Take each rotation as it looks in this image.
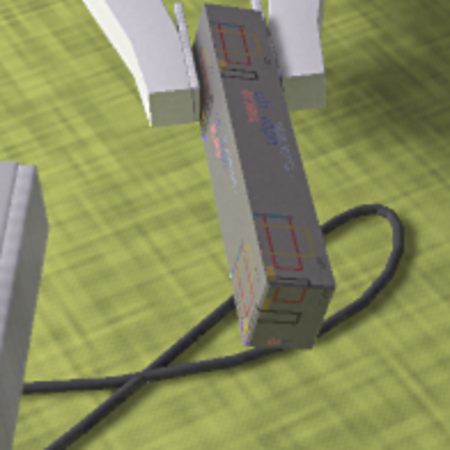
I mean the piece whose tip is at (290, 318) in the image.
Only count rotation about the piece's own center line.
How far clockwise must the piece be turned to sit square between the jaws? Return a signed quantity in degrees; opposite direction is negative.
-16
